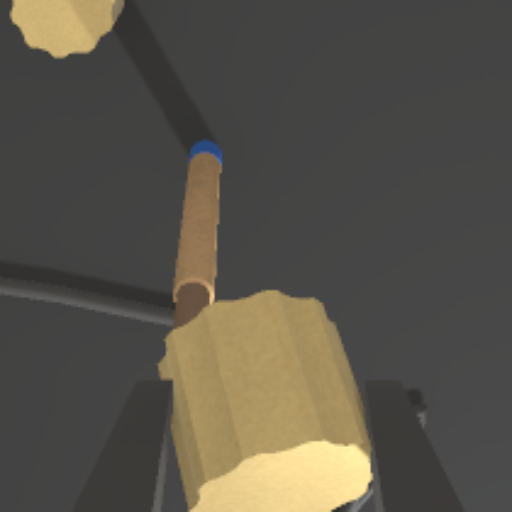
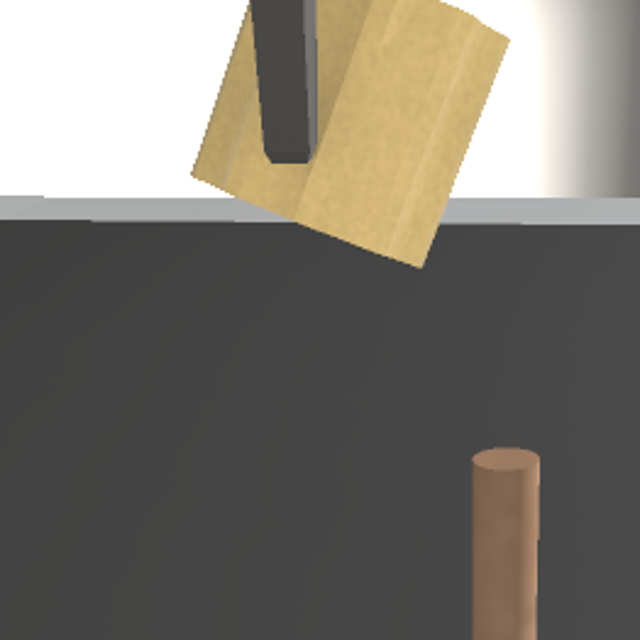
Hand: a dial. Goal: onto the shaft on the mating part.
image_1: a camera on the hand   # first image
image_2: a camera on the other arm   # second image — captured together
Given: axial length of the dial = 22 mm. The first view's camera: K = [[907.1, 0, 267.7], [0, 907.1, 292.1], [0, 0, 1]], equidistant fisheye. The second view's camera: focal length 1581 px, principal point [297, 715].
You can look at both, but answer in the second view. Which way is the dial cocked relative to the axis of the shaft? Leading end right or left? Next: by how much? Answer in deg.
Left, 23 degrees
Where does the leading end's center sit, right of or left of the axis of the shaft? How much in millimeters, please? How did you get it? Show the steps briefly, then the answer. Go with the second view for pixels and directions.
Leading end at [307, 221], shaft at [506, 458]
Gap along the axis ≈ 20.5 mm
Pushed straight on, it lands at [316, 424]
Its miss has a component of 188.2 px left
Scale that way ≈ 10.04 px/mm
Offset = 188.2 / 10.04 = 18.7 mm
=> Left, 18.7 mm
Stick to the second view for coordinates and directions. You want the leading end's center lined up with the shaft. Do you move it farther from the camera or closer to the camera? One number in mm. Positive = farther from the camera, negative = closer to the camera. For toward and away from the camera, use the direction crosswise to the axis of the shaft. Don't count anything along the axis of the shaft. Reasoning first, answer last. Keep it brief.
The second view: leading end at [307, 221], shaft at [506, 458]
The first view: leading end at [247, 348], shaft at [186, 379]
Let g be the gap along the axis, d the offset away from the second view's camera, and s the offset to the right in the second view
s ≈ -18.7 mm
In the second view it looks 23.0 mm out along the axis: 0.94 g + 0.33 d + 0.02 s = 23.0
In the first view it looks 7.8 mm across the axis (right is positive): 0.97 d + 0.23 s = 7.8
Solving: g = 20.5 mm, d = 12.5 mm
=> -12.5
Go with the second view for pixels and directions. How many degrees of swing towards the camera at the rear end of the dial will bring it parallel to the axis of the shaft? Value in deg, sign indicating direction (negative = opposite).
10
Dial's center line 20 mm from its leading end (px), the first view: [284, 479]
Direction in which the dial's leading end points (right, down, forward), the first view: [-0.24, -0.78, 0.59]
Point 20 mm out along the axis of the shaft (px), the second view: [508, 246]
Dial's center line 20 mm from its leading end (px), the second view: [383, 12]
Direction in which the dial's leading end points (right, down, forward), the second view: [-0.35, 0.88, 0.31]
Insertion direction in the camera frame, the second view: [0.05, 0.88, 0.48]
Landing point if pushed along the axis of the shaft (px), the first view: [246, 273]
